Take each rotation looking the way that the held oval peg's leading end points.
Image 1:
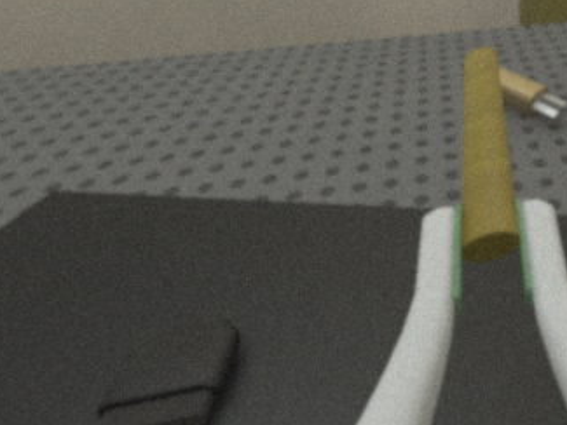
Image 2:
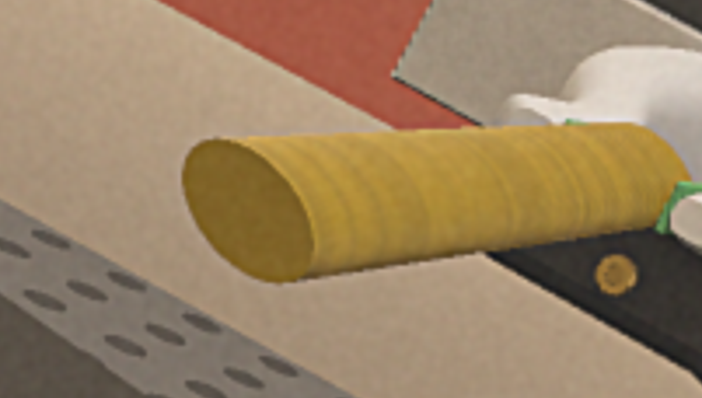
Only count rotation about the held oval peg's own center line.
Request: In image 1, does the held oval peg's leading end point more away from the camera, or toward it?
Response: away
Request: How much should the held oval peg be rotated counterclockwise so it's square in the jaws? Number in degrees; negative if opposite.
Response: -17.6
